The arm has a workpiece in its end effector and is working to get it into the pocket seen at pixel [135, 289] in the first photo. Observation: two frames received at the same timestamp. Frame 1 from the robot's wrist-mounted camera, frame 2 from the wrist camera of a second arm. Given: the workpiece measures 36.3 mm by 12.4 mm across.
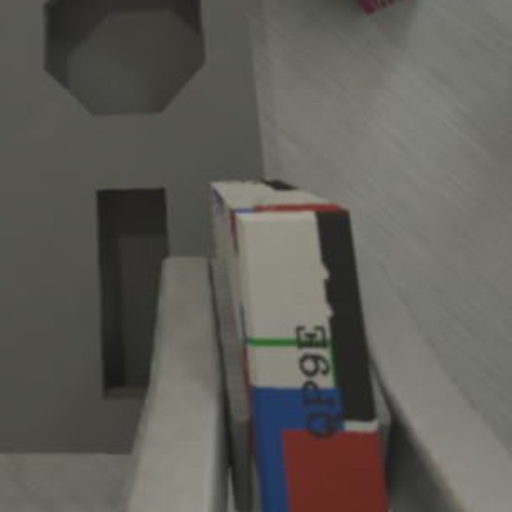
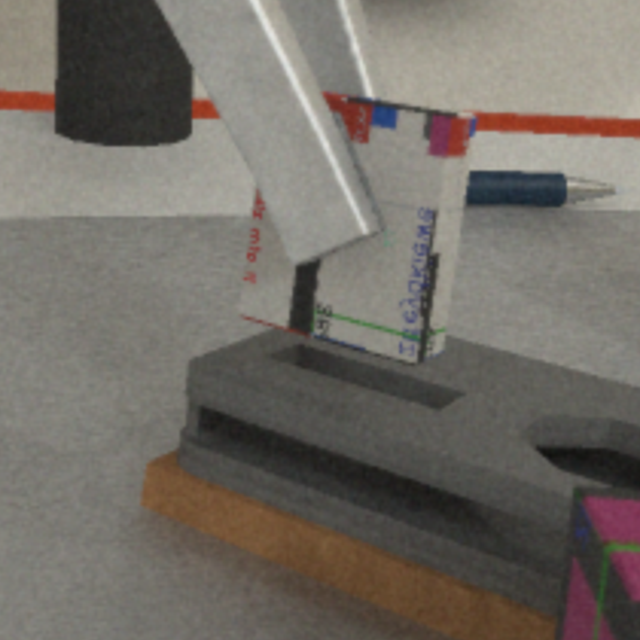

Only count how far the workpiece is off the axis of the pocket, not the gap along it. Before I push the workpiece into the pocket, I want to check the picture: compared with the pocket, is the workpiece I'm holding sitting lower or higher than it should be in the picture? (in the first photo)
higher
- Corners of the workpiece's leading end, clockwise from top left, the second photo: (243, 318), (270, 310), (436, 356), (413, 366)
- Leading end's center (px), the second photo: (337, 336)
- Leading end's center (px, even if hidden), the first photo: (253, 288)
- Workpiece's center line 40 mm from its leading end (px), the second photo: (366, 125)
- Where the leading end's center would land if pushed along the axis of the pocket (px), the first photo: (242, 272)
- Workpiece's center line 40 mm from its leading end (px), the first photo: (303, 380)
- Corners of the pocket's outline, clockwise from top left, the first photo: (95, 189), (165, 187), (178, 399), (102, 399)
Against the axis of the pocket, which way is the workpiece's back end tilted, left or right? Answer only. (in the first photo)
Left
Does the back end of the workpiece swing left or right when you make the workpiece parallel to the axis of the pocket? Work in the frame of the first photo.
Right
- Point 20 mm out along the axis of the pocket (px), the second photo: (376, 279)
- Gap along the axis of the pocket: 12.9 mm
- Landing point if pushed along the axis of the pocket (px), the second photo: (328, 403)
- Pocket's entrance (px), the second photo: (363, 374)
